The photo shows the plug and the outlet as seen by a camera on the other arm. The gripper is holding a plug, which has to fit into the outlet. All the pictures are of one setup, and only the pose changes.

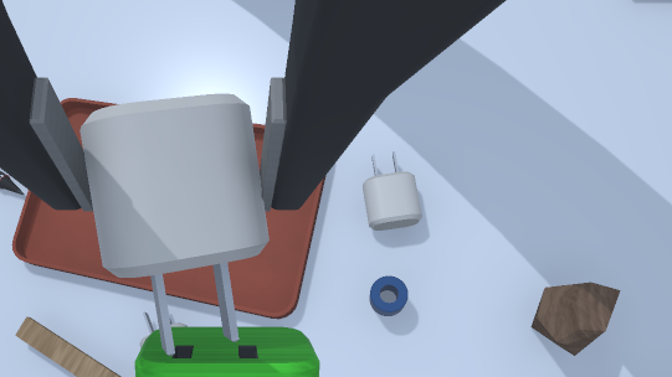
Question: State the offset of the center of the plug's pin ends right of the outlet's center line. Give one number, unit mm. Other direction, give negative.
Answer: -2.9

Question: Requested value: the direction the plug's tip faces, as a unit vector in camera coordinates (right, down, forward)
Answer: [0.15, 0.99, 0.08]

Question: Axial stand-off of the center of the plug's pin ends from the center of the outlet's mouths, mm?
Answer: 1.3 mm

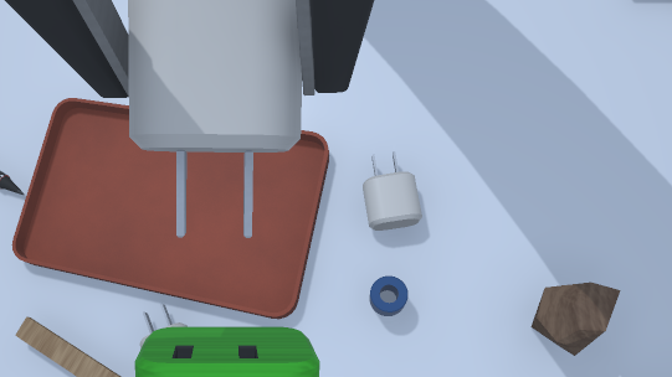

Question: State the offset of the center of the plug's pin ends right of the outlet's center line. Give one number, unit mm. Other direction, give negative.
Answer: -0.2

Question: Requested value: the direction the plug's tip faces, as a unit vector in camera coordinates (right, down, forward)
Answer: [-0.01, 0.99, 0.11]

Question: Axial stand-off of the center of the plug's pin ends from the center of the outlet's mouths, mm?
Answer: 22.8 mm

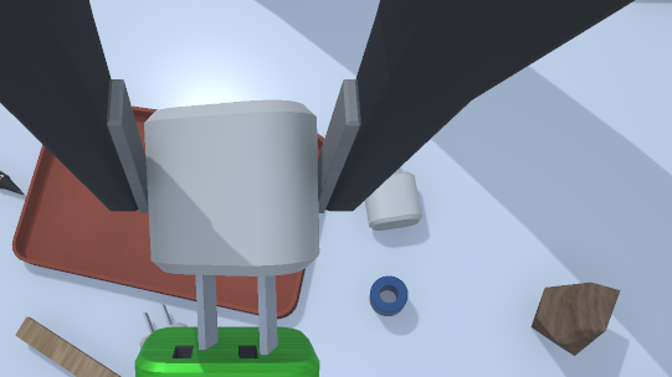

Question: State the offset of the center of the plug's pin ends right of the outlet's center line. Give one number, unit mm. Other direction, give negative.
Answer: 4.5

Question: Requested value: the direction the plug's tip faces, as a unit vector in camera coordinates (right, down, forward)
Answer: [0.04, 0.99, 0.11]

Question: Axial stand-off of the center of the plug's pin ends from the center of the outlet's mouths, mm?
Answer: 0.4 mm

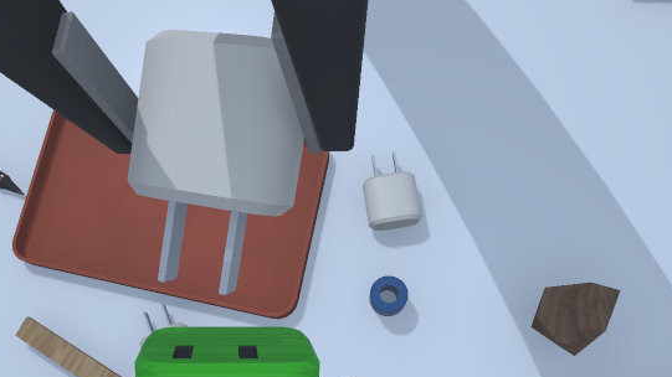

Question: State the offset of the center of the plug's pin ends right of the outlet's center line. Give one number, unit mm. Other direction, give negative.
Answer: -3.7

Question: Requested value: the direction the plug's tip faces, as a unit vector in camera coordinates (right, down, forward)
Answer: [-0.15, 0.98, 0.10]

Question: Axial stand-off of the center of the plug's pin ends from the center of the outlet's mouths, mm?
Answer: 12.6 mm

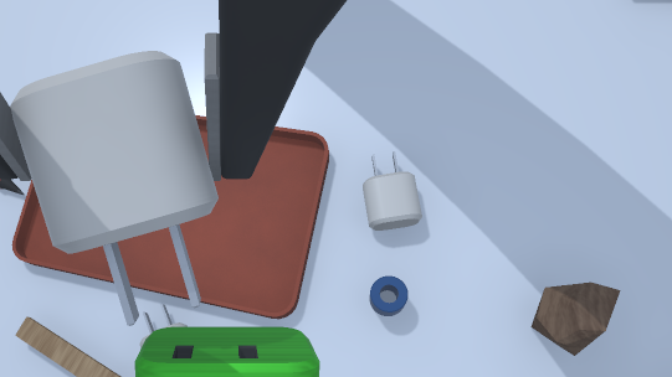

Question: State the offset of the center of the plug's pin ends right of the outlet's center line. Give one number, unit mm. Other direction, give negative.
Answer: -9.7

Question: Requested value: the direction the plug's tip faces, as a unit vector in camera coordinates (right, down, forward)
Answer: [0.27, 0.96, 0.10]

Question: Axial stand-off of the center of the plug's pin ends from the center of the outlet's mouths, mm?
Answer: 8.0 mm

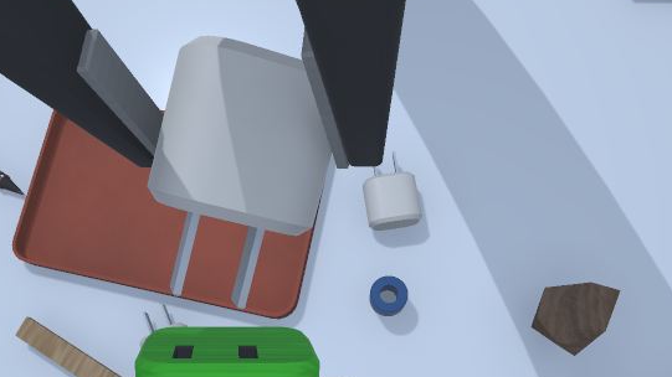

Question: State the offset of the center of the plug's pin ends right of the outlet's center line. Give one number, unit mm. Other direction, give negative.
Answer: -1.8

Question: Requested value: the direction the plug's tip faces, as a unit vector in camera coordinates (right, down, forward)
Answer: [-0.24, 0.97, 0.10]

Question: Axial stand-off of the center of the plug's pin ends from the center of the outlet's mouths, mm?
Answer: 10.6 mm

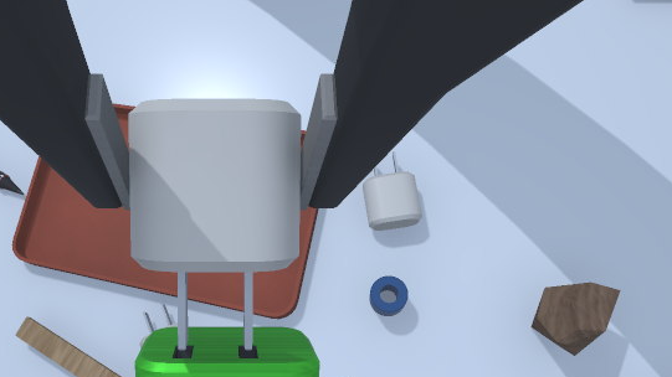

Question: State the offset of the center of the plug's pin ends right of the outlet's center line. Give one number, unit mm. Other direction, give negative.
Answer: 0.0

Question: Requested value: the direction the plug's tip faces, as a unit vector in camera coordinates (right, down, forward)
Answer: [0.00, 0.99, 0.12]

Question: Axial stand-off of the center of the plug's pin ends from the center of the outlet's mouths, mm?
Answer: 1.1 mm

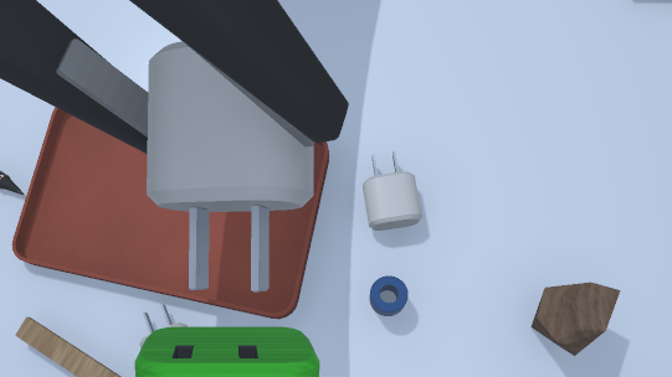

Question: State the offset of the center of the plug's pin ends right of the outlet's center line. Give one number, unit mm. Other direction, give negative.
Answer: 2.6

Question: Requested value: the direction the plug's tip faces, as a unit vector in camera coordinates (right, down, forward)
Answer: [-0.01, 1.00, -0.04]

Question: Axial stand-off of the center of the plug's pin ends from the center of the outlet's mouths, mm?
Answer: 12.2 mm
